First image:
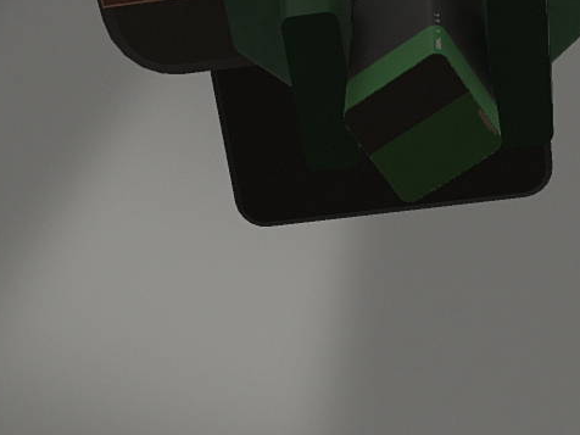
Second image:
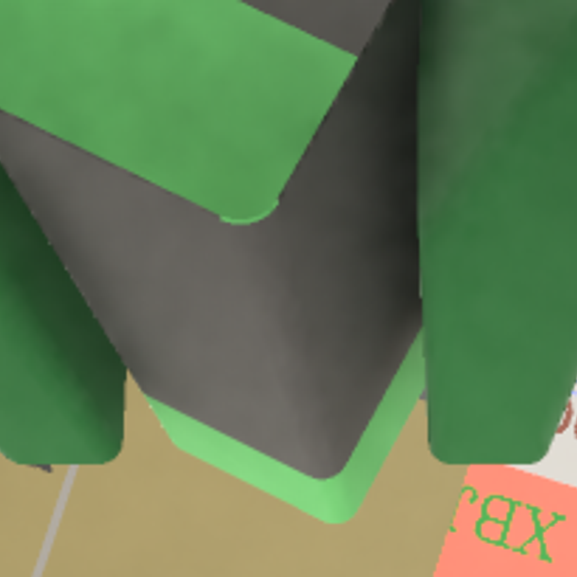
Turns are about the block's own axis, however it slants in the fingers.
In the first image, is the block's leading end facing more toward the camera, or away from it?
Toward
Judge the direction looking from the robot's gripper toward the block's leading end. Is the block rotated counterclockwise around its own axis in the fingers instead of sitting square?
No
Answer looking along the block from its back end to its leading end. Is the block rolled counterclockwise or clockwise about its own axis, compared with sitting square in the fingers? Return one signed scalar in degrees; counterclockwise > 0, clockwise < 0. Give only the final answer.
-27
